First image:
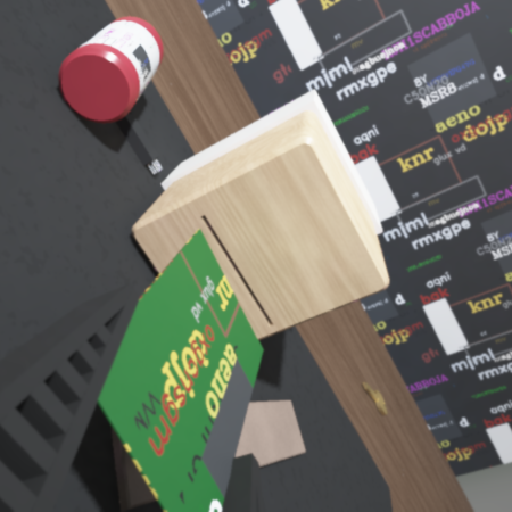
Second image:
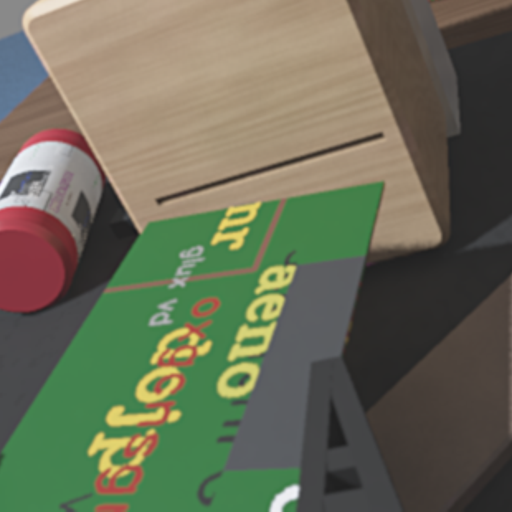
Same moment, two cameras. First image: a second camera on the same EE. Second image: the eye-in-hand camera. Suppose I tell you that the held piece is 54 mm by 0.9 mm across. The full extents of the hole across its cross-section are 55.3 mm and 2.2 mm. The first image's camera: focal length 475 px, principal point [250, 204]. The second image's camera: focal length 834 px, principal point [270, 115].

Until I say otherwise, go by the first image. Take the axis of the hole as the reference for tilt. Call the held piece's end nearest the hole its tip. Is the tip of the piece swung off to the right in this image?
Yes.
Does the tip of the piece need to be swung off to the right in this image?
No.
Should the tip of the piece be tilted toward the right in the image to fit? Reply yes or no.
no
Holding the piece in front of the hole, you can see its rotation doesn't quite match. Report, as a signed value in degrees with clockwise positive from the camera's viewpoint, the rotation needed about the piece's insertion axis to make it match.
-3 degrees
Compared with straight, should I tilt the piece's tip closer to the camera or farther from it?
Closer to the camera.
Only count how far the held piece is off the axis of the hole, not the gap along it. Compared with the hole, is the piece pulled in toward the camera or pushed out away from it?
Pushed out
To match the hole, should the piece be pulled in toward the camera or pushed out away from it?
Pulled in
